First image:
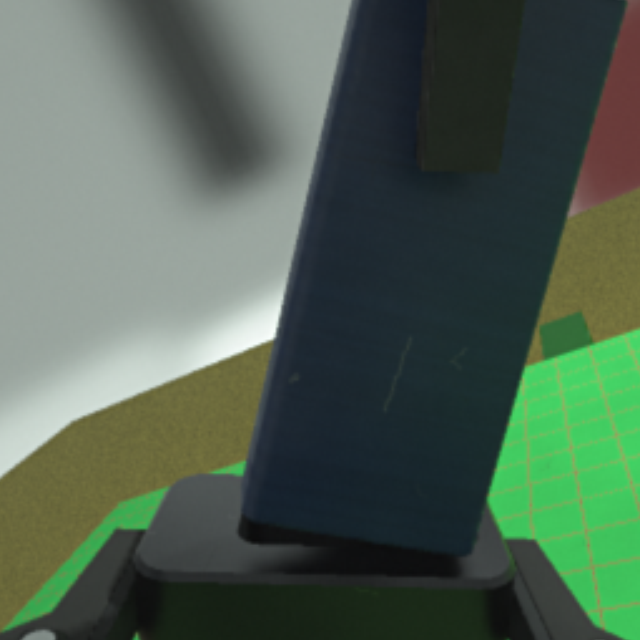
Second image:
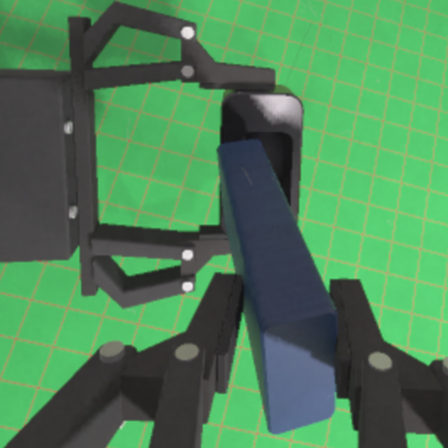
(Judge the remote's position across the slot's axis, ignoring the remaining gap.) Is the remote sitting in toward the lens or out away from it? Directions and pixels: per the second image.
in

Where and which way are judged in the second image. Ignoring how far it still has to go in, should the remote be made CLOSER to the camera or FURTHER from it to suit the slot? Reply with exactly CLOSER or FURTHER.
FURTHER

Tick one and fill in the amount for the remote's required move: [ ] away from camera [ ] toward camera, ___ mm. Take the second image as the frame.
Away from camera, 2.8 mm

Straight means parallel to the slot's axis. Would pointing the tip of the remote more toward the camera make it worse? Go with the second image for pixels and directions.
Yes

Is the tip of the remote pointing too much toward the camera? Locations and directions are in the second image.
Yes

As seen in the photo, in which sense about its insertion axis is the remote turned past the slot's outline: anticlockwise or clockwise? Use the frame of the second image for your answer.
anticlockwise

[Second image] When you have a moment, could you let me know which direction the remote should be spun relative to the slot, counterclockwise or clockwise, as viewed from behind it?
Clockwise

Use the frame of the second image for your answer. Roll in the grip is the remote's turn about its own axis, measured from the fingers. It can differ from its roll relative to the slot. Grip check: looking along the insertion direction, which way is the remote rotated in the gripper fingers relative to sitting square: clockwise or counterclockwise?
Counterclockwise

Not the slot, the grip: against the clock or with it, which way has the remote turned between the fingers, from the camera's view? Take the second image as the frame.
against

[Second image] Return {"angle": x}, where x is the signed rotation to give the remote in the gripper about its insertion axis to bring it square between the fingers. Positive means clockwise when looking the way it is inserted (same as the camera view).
{"angle": 4.0}

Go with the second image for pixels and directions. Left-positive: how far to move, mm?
-10.0 mm

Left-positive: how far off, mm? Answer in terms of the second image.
10.0 mm

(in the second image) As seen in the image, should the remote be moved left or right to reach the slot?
Right

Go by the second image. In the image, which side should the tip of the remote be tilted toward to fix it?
Right

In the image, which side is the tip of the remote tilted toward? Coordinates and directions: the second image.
Left
